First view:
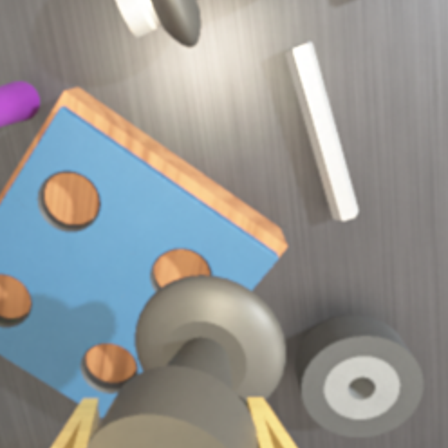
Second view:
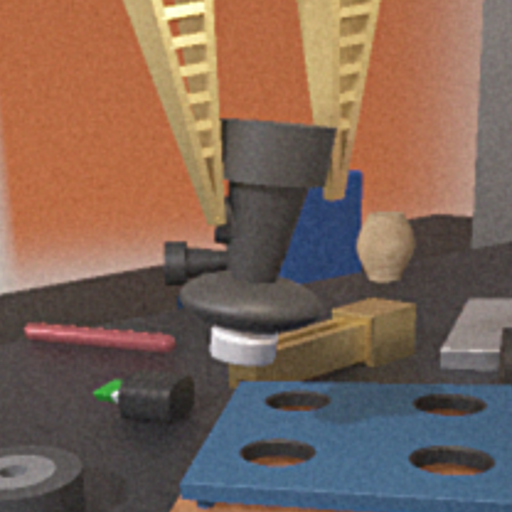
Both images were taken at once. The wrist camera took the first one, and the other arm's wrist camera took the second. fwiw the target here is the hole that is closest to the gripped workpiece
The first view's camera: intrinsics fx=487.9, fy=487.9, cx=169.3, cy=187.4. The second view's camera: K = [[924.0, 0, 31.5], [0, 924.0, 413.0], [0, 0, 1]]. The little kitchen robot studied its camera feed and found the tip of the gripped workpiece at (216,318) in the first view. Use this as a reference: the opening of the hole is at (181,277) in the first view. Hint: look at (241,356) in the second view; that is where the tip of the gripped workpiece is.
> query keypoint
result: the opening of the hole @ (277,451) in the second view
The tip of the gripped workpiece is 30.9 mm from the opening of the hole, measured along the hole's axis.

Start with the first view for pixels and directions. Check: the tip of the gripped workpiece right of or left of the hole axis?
Right
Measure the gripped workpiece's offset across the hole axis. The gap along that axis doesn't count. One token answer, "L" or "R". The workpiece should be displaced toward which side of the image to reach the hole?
L
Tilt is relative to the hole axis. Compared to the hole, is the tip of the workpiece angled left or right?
Right.
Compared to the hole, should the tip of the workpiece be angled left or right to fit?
Left.
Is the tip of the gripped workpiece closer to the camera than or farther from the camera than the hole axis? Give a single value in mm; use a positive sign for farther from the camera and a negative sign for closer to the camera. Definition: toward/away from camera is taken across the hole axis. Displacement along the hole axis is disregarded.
-2.8
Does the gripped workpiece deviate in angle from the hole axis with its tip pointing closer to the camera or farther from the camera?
Farther
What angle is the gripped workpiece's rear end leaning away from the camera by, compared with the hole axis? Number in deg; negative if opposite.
-3.2
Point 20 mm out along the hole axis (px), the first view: (178,306)
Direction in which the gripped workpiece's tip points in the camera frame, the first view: [0.23, -0.21, 0.95]
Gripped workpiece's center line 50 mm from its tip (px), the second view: (270,167)
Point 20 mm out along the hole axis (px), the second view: (275,385)
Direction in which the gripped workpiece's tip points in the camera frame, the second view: [-0.07, 0.94, 0.34]
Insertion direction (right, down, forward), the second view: [0.11, 0.94, 0.32]
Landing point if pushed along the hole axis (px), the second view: (245,462)
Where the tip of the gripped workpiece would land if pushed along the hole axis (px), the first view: (213,270)
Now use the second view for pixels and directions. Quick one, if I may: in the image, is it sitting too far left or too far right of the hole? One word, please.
left
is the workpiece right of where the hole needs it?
no
